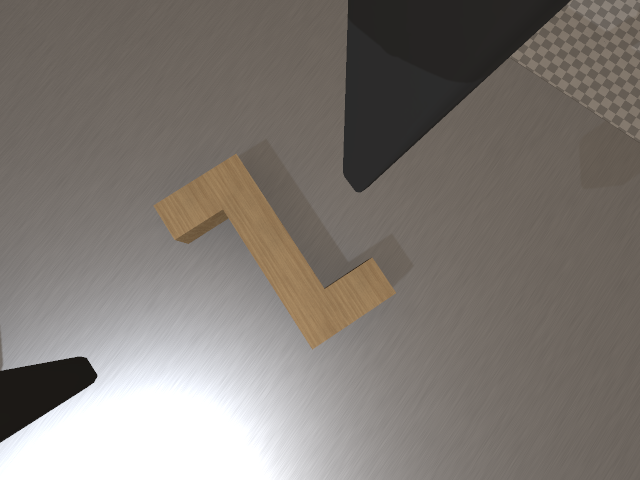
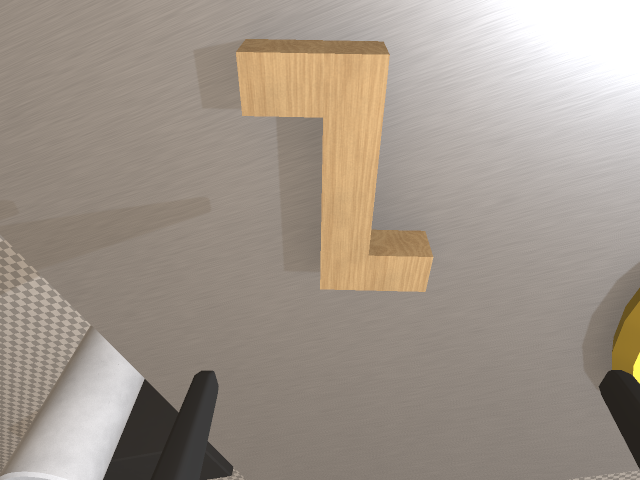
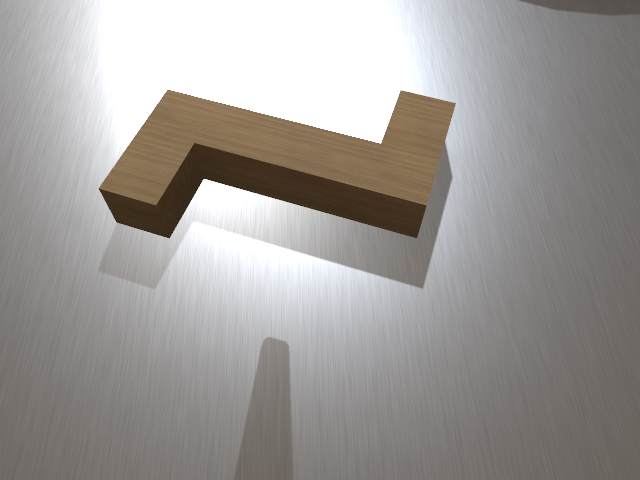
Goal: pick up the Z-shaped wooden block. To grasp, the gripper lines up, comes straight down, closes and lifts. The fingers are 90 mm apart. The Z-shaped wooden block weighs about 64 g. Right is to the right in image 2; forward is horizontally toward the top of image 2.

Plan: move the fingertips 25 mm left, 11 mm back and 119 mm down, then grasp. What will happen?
It's held firmly, and lifts cleanly.

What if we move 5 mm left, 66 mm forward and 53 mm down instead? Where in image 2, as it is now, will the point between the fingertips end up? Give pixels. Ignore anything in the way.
(386, 25)

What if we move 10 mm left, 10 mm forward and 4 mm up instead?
(368, 367)

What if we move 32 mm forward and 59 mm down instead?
(391, 147)
